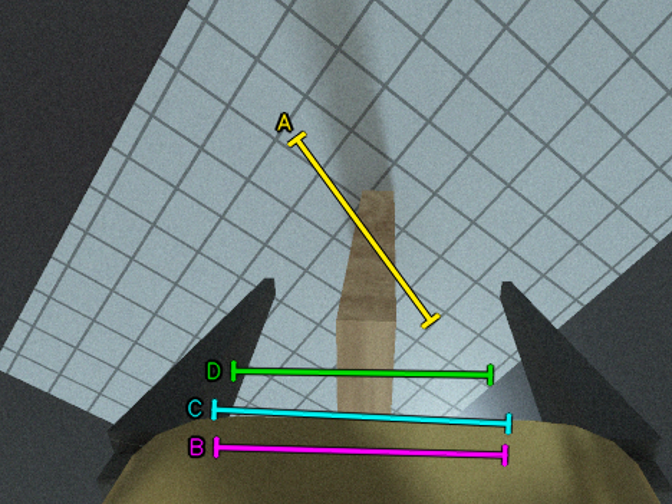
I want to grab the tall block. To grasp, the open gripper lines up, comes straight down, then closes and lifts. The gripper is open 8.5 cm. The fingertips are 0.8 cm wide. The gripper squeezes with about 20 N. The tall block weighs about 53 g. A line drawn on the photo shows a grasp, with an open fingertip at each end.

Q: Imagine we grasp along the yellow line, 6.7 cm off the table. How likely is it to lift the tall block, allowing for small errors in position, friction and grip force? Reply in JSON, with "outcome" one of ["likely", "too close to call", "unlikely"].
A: {"outcome": "unlikely"}
